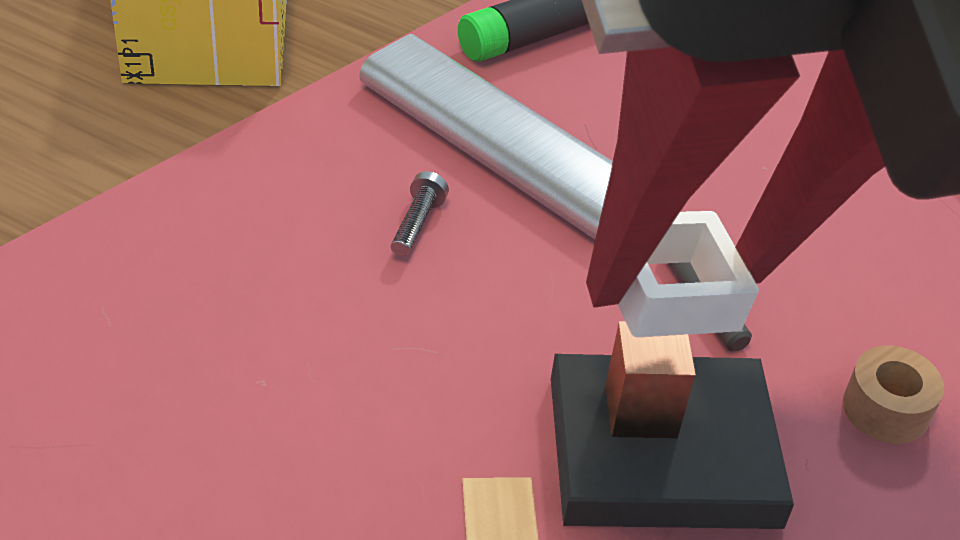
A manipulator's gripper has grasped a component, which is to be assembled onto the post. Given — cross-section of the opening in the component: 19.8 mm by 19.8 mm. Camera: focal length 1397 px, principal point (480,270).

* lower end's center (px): (667,292)
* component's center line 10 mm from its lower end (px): (679,261)
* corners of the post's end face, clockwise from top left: (618,321), (685,323), (695,374), (625,373)
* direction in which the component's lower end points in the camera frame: [-0.18, 0.73, 0.66]
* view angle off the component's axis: 50°
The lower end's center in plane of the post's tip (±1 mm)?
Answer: no
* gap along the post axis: 19 mm
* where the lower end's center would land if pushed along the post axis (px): (654,346)
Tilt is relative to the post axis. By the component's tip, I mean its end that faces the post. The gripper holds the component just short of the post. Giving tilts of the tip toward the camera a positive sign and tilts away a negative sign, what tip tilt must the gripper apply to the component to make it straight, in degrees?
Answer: -5°
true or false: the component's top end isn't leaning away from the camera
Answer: false
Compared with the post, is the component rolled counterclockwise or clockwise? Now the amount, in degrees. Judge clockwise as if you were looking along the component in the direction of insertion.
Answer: counterclockwise, 13°
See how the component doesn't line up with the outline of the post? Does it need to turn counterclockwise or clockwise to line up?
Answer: clockwise
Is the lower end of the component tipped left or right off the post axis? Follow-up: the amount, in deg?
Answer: left, 6°
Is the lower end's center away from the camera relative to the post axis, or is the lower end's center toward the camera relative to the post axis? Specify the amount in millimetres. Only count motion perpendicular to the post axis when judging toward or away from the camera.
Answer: 0 mm
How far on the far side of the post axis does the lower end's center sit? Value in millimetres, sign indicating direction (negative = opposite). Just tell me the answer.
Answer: 0
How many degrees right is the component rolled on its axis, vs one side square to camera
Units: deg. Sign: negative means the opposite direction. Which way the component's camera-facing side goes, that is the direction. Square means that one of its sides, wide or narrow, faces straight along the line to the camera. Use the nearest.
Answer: 35
